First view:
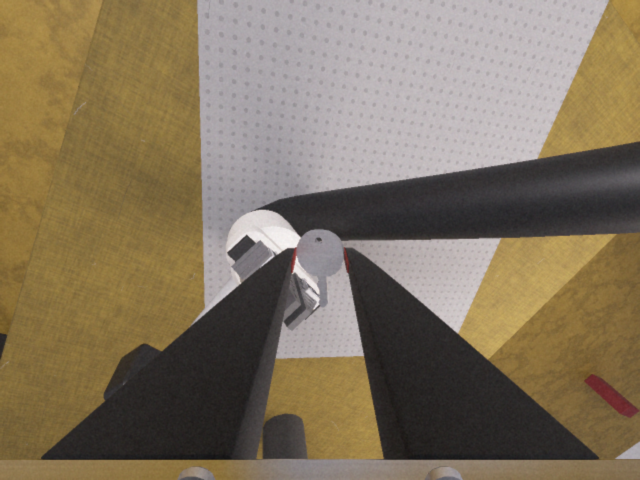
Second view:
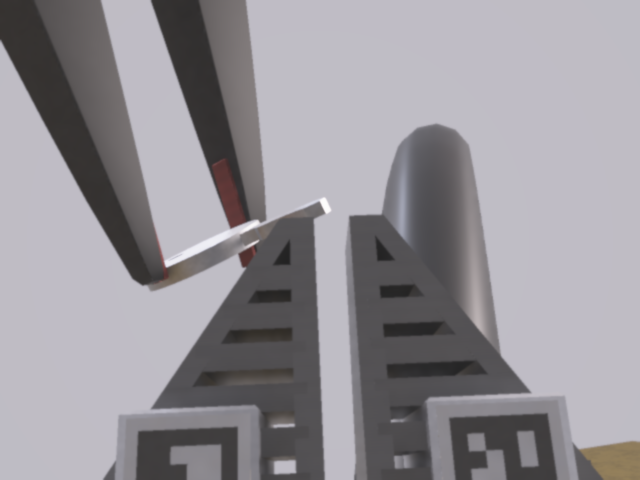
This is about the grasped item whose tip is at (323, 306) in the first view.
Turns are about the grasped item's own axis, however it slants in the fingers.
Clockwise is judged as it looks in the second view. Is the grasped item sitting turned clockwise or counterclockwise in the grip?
Counterclockwise
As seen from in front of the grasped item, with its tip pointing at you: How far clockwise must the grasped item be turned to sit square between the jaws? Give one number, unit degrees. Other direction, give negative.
+16
